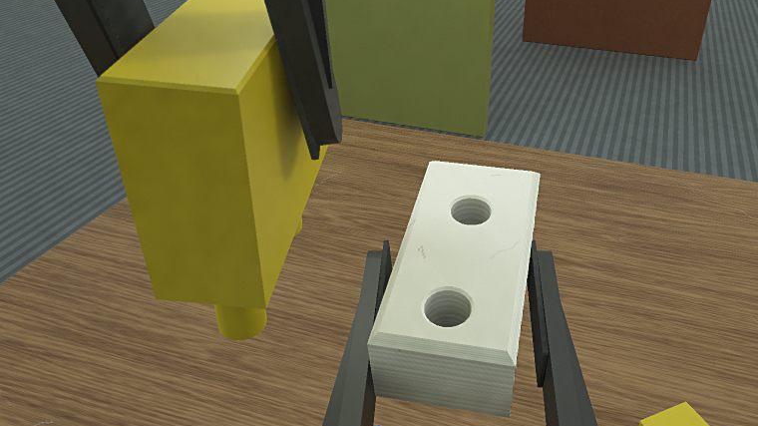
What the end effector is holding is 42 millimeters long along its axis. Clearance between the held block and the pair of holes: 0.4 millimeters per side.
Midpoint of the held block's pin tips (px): (264, 273)

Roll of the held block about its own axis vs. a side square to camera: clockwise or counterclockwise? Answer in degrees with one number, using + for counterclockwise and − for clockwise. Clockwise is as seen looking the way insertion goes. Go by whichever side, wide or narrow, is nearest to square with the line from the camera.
-20

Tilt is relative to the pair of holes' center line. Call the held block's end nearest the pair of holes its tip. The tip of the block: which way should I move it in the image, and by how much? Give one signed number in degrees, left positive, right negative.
-6°

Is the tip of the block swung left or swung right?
It's swung left.
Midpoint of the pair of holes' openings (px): (460, 254)
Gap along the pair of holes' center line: 1.9 mm

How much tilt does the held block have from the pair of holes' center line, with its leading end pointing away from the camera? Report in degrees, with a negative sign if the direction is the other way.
-4

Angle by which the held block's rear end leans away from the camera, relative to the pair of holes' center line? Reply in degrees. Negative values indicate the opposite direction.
4

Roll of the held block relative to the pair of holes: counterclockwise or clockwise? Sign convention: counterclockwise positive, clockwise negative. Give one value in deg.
8

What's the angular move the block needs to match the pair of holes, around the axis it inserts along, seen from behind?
8 degrees clockwise

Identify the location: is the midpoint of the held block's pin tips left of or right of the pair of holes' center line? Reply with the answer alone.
Left
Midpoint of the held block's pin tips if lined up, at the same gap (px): (460, 246)
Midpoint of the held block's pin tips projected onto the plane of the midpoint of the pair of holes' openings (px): (267, 280)

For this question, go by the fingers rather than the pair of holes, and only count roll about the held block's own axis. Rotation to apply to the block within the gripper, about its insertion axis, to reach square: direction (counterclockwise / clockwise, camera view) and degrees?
counterclockwise, 7°
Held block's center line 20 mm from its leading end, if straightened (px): (235, 176)
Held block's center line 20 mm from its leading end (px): (251, 168)
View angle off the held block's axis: 49°
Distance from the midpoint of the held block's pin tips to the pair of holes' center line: 32.3 mm
